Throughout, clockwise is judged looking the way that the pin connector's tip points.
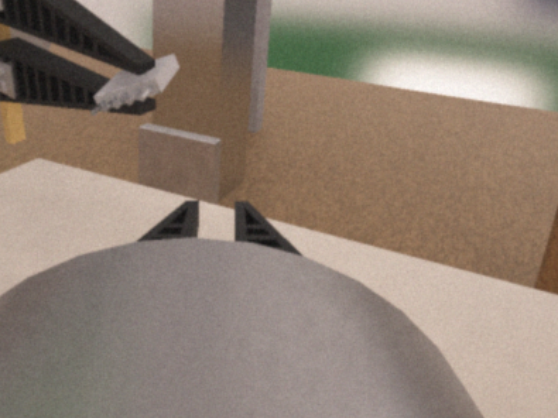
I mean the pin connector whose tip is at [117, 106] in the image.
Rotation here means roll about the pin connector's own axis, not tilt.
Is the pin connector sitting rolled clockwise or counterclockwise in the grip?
Clockwise
